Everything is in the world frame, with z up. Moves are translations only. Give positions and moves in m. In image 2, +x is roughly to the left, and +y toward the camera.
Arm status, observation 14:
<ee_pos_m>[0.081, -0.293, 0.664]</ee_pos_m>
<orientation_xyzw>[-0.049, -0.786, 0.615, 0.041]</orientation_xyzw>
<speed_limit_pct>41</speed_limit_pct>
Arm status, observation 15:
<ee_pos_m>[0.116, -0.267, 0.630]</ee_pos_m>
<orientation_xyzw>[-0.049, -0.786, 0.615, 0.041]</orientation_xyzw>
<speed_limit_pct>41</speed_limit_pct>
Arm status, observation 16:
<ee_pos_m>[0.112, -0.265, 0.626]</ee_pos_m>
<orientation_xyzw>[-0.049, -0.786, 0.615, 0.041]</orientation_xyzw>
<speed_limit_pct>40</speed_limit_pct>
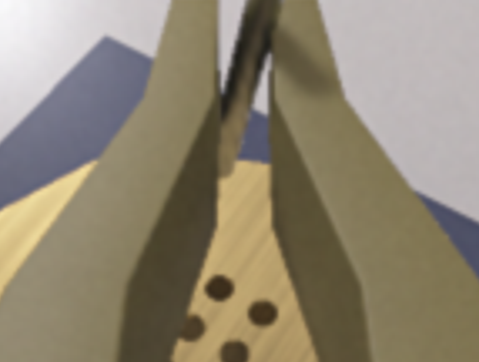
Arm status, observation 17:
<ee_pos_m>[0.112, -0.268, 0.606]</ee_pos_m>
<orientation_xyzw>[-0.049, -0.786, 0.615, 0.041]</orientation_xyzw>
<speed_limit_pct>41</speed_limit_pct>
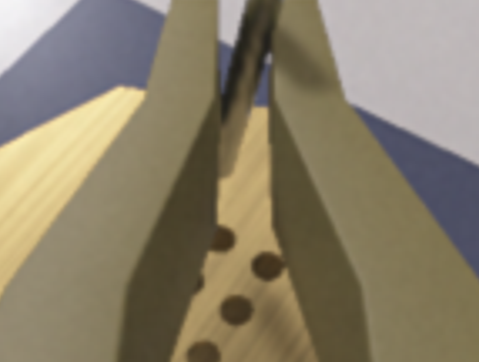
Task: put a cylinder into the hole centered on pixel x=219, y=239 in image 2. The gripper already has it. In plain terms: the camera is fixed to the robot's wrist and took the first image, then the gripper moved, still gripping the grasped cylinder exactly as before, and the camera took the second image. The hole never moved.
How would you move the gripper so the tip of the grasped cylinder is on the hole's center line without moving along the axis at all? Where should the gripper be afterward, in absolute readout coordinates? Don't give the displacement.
[0.113, -0.262, 0.606]
